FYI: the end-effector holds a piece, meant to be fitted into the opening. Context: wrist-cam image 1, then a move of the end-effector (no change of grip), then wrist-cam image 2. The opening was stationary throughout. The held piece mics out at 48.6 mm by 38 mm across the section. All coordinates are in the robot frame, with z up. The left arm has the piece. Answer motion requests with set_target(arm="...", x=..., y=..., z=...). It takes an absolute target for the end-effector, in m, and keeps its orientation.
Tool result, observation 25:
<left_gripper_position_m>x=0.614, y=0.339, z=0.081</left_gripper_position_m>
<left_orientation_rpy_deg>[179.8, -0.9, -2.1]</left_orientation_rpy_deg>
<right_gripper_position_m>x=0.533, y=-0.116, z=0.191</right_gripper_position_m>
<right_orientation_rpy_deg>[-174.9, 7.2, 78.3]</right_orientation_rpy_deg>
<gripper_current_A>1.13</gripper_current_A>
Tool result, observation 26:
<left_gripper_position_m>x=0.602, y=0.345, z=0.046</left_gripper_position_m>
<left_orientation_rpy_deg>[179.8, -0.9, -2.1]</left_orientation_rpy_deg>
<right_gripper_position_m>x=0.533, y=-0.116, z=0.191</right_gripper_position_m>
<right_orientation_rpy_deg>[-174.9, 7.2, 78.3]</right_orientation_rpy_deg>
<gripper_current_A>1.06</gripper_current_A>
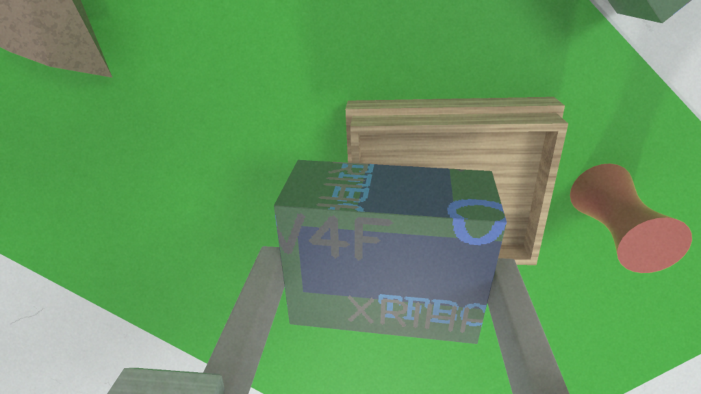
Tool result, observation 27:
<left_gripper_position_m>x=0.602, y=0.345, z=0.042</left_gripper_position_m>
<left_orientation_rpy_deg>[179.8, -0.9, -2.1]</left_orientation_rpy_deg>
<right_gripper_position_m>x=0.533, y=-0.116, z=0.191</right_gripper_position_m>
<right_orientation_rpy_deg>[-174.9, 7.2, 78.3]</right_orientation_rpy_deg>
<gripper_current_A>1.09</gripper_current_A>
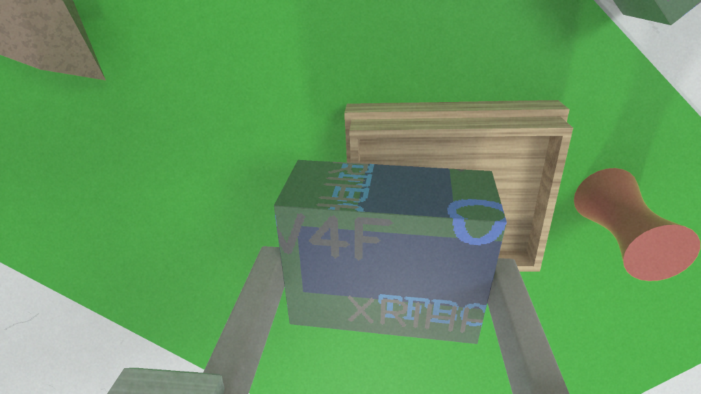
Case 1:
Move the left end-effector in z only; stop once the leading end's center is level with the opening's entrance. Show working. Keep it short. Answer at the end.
Now at x=0.602, y=0.345, z=0.042
Move by x=0.000, y=0.000, z=-0.009
x: 0.602 + 0.000 = 0.602
y: 0.345 + 0.000 = 0.345
z: 0.042 - 0.009 = 0.033
=> set_target(arm="left", x=0.602, y=0.345, z=0.033)
